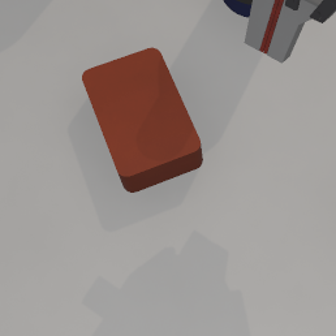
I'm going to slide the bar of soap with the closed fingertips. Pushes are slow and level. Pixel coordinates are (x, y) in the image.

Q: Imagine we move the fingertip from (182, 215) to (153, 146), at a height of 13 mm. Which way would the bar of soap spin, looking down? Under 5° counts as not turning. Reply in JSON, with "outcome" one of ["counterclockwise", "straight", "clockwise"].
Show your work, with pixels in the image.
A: In the image, it goes mostly up.
The center of mass is at (142, 118).
The push's line passes through the center of mass.
Pushing up, through the center of mass, slides it with almost no turn.
Answer: {"outcome": "straight"}
